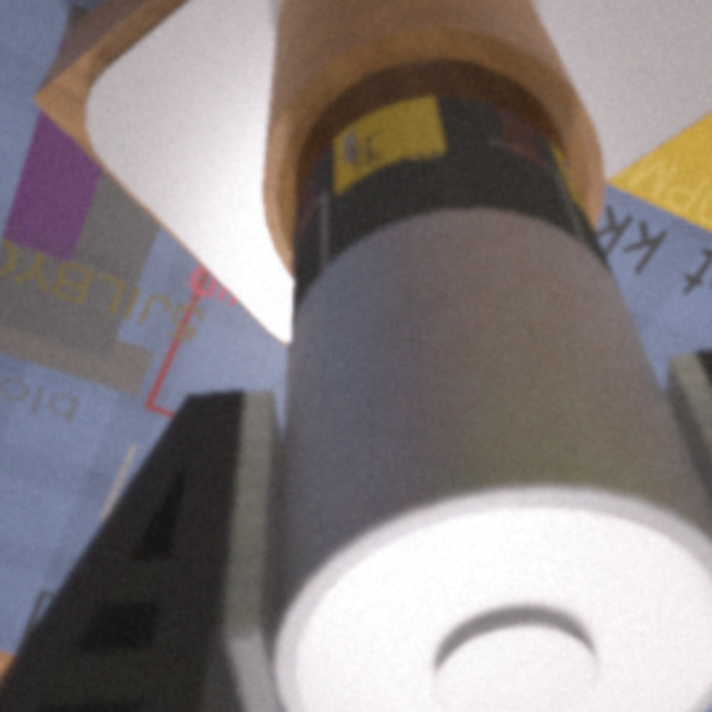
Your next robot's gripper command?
It's lined up and straight, so push it straight in.
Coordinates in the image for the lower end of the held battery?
(437, 234)
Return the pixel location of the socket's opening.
(434, 201)
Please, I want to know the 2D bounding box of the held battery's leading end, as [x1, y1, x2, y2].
[293, 95, 578, 351]
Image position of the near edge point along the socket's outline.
(410, 67)
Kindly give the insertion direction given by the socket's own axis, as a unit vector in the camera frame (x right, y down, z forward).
[-0.08, -0.61, 0.79]
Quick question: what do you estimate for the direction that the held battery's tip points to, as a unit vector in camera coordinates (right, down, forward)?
[-0.08, -0.61, 0.79]
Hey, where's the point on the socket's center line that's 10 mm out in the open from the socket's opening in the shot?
(441, 242)
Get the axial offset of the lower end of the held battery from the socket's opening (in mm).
8 mm
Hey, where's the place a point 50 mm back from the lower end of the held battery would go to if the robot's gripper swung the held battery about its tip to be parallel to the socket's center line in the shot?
(494, 549)
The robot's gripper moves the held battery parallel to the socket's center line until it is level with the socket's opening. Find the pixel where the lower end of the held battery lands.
(432, 201)
